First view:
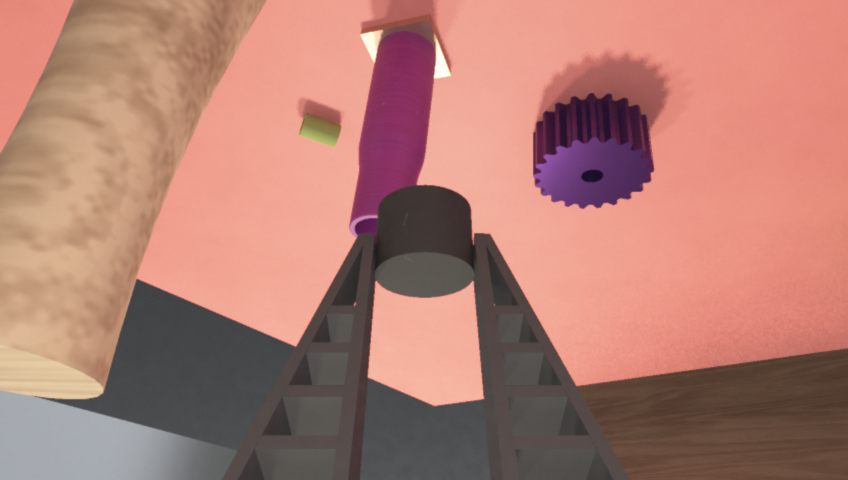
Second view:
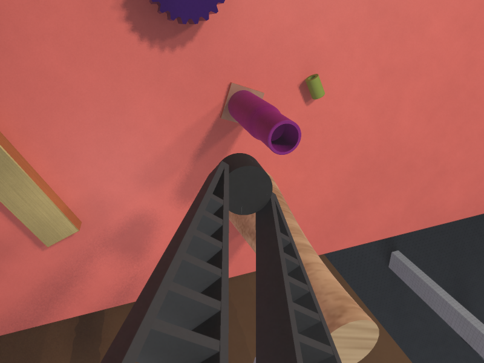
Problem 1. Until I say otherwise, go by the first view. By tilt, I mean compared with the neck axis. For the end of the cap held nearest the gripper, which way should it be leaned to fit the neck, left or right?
left
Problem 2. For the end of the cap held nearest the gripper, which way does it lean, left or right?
right
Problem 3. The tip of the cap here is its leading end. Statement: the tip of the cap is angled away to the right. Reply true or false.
false
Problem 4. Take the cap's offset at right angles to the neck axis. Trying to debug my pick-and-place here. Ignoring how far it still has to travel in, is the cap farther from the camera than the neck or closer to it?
Closer
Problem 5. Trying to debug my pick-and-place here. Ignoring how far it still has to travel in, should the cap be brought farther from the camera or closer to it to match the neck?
Farther
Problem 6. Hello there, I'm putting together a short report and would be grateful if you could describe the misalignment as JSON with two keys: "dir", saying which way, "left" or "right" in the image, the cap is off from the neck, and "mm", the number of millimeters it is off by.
{"dir": "right", "mm": 12}
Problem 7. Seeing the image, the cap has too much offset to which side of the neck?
The right
